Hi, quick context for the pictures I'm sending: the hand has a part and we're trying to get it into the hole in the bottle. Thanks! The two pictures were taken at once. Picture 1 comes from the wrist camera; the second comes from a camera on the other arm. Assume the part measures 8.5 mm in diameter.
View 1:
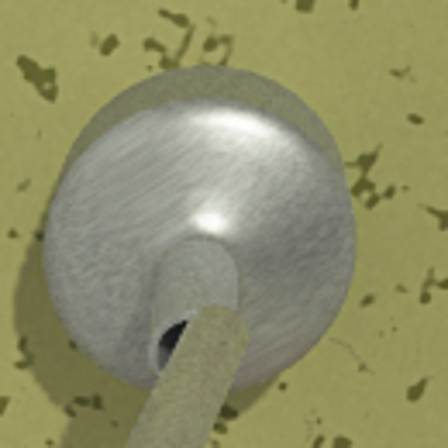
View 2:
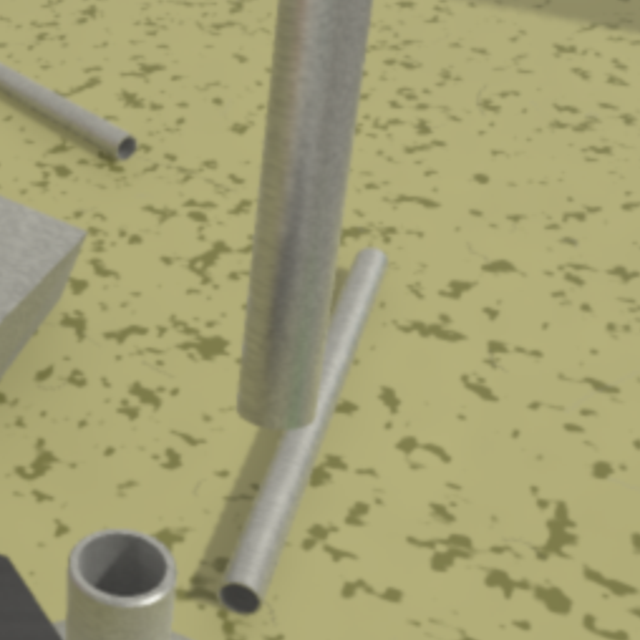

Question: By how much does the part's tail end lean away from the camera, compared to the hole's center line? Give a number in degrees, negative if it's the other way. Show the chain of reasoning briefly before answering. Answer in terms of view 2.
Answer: If it were straight, the part would be seen about 52° from end-on
It's seen about 62° from end-on
Its tail end leans 62 - 52 = 10° away from the camera, so its leading end points toward the camera
Answer: +10
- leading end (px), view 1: [216, 334]
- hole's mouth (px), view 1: [193, 354]
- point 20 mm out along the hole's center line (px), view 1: [190, 411]
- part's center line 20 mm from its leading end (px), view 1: [187, 398]
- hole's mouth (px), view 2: [122, 564]
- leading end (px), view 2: [275, 411]
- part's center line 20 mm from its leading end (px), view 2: [295, 243]
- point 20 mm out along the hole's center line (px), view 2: [129, 446]
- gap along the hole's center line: 28.3 mm
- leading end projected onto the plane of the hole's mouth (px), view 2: [247, 586]
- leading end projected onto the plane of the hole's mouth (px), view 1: [217, 257]
